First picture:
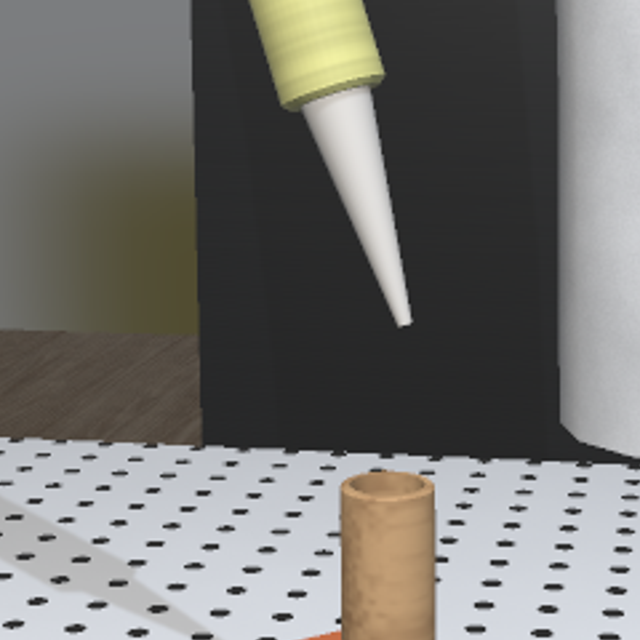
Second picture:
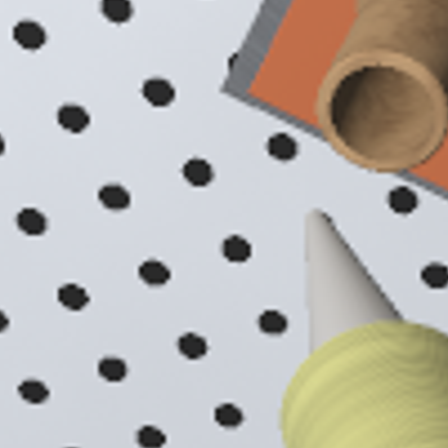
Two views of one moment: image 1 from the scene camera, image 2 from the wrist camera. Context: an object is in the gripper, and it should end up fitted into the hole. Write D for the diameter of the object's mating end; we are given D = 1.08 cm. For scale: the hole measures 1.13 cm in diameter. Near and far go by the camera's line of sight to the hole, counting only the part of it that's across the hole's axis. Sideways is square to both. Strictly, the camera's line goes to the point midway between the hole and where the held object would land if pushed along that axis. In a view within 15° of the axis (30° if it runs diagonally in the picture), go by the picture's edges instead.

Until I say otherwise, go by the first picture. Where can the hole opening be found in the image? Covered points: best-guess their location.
(387, 484)
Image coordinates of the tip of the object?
(405, 324)
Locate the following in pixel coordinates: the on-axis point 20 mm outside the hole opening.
(386, 354)
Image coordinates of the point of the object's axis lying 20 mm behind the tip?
(365, 196)
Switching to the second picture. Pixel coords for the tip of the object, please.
(315, 219)
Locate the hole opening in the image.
(382, 114)
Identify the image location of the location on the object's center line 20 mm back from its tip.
(349, 314)
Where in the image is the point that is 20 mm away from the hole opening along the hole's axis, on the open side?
(350, 189)
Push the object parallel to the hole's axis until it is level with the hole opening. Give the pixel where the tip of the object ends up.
(359, 123)
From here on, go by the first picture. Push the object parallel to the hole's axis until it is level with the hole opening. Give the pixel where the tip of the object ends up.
(406, 484)
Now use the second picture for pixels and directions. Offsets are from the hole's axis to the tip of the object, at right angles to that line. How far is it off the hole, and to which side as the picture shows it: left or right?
1.9 mm to the left
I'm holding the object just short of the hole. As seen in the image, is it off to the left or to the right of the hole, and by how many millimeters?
To the left, 1.9 mm
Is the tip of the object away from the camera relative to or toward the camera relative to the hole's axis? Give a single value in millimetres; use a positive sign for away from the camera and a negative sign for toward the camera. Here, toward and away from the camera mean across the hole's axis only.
+2.2
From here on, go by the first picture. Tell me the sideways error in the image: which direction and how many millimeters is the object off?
Right, 2.8 mm
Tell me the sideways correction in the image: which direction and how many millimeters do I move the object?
Left, 2.8 mm
